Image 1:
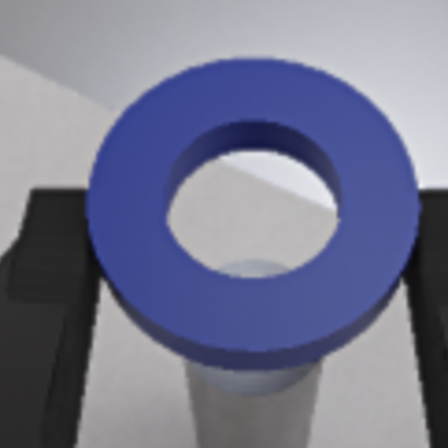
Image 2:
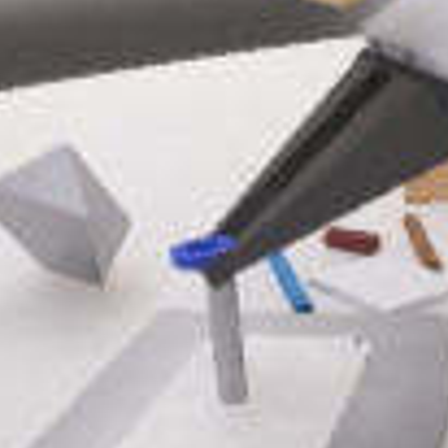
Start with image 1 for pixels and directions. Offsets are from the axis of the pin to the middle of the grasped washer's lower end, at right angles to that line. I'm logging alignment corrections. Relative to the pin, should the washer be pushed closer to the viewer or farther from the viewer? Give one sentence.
It should be pushed closer to the viewer.
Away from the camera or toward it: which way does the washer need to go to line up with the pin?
toward
